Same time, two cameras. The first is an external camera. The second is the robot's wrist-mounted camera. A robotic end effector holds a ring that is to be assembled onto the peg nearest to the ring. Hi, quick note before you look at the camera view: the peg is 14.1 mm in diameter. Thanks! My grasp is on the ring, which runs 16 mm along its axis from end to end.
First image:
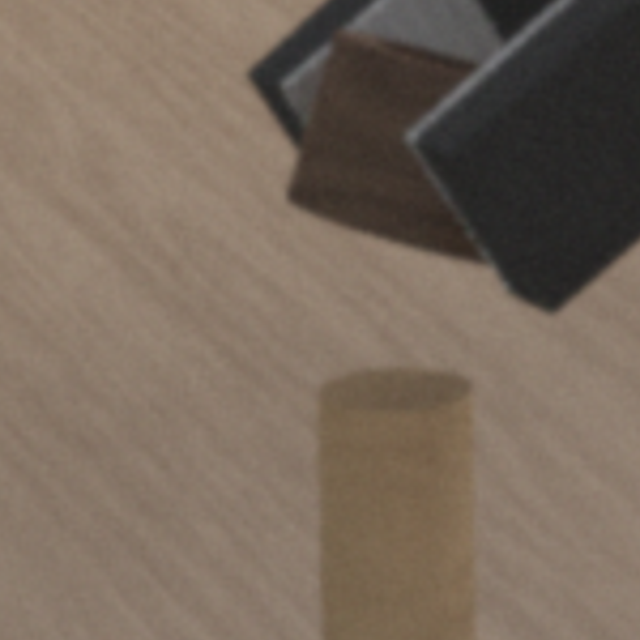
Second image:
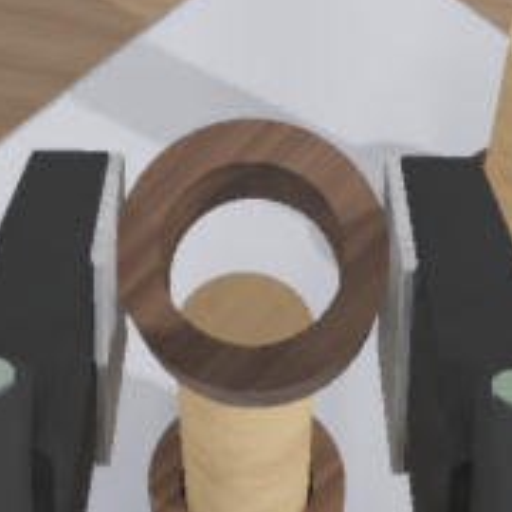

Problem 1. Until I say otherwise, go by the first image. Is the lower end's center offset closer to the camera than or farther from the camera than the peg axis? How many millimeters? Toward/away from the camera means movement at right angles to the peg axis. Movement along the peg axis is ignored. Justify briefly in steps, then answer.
The first image: lower end at [405, 233], peg at [394, 389]
The second image: lower end at [254, 281], peg at [244, 334]
Let g be the gap along the axis, d the offset away from the first image's camera, and s the offset to the right in the first image
s ≈ 1.2 mm
In the first image it looks 14.0 mm out along the axis: 0.96 g + 0.29 d = 14.0
In the second image it looks 0.9 mm across the axis (right is positive): 0.87 d - 0.49 s = 0.9
Solving: g = 14.1 mm, d = 1.7 mm
So: farther, 1.7 mm
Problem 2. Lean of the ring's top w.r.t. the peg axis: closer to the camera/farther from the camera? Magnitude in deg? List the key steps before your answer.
If it were straight, the ring would be seen about 75° from end-on
It's seen about 84° from end-on
Its top leans 84 - 75 = 9° farther from the camera, so its lower end points closer to the camera
So: farther, 9 degrees
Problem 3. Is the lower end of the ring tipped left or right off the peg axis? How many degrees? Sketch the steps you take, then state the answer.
Lower end at [405, 233]
10 mm back along its center line: [436, 127]
If it were straight, that would be at [403, 126]
The difference has a component of 33.4 px right
At about 11.05 px/mm, that's 33.4 / 11.05 = 3.0 mm
Its top leans asin(3.0 / 10) = 17° that way, so its lower end points left
So: left, 17 degrees
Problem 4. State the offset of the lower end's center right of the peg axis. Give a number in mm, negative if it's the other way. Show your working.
Lower end at [405, 233], peg at [394, 389]
Gap along the axis ≈ 14.1 mm
Pushed straight on, it lands at [407, 383]
Its miss has a component of 12.9 px right
Scale that way ≈ 11.02 px/mm
Offset = 12.9 / 11.02 = 1.2 mm
So: 1.2
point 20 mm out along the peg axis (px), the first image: [391, 175]
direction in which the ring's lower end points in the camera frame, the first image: [-0.28, 0.96, -0.05]
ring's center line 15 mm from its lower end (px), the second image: [251, 254]
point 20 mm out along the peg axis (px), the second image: [243, 231]
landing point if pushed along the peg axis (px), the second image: [254, 351]
